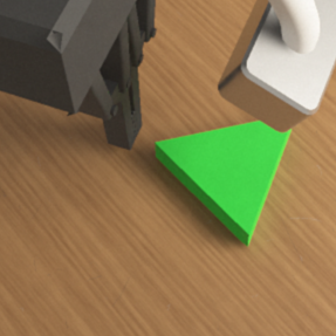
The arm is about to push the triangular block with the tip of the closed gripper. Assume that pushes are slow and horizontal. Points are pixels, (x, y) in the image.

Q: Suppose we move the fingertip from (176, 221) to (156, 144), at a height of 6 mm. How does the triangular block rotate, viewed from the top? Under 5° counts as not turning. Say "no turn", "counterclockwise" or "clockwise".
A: clockwise
